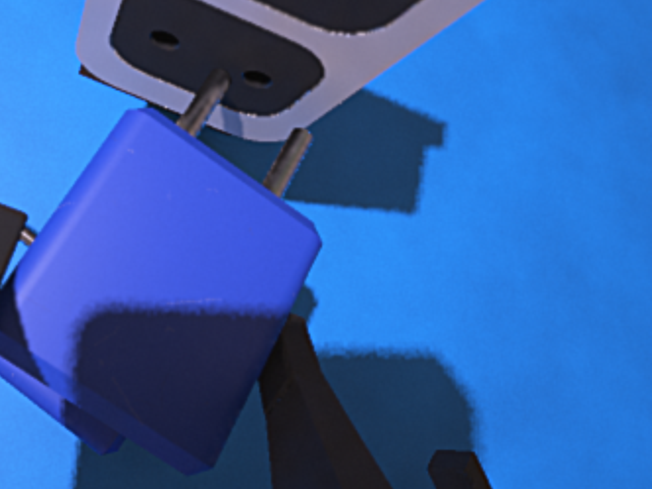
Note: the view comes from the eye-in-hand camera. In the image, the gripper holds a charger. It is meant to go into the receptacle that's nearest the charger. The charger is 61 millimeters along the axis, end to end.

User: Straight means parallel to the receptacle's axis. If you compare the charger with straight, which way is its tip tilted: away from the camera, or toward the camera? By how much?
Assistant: Away from the camera, 2.1 degrees
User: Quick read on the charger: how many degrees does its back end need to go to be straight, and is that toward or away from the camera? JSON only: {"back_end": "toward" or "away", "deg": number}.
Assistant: {"back_end": "away", "deg": 2.1}
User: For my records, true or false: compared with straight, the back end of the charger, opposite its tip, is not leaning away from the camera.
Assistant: True
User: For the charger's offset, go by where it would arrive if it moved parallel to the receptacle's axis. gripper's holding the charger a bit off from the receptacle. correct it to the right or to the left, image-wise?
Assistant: to the left
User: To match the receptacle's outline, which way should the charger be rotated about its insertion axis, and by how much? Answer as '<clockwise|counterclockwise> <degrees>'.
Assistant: counterclockwise 2.6
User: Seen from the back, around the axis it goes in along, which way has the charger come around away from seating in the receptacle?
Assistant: Clockwise
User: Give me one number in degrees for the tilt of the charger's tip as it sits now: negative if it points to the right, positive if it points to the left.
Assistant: -13.3°
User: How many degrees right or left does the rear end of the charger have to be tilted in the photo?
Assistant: 13.3° right.
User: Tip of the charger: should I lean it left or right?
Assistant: Left.
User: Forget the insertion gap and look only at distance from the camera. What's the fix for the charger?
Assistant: Move it toward the camera.
